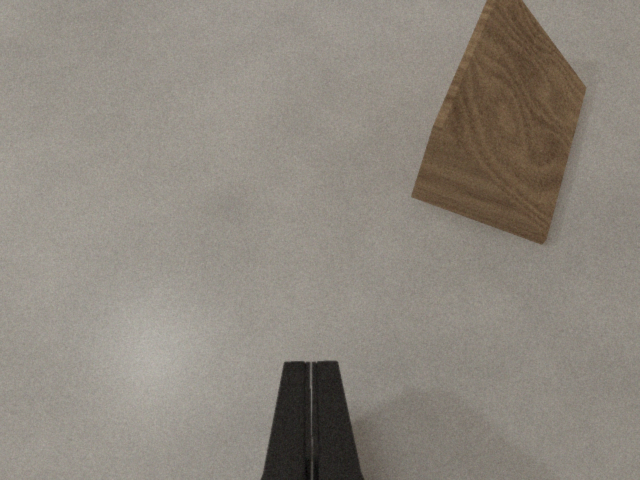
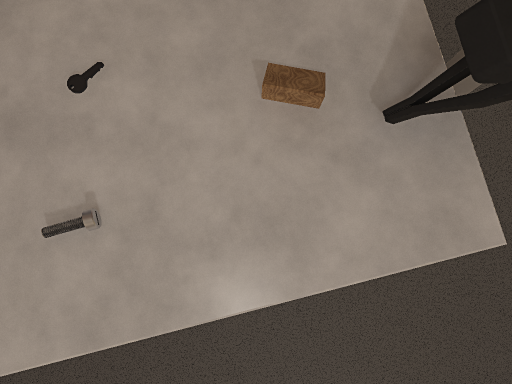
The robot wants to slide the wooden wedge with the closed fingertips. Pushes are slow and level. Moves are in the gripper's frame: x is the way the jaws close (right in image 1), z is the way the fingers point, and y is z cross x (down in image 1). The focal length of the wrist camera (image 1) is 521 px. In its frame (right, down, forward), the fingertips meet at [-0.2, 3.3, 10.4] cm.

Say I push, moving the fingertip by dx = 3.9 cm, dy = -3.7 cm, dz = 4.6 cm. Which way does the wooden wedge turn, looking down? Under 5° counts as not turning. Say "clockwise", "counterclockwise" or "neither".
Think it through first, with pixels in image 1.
The push goes from [311, 407] to [464, 164].
In image 1, it goes mostly up.
The center of mass is at [496, 113].
The push's line passes through the center of mass.
Pushing up, through the center of mass, slides it with almost no turn.
Answer: neither
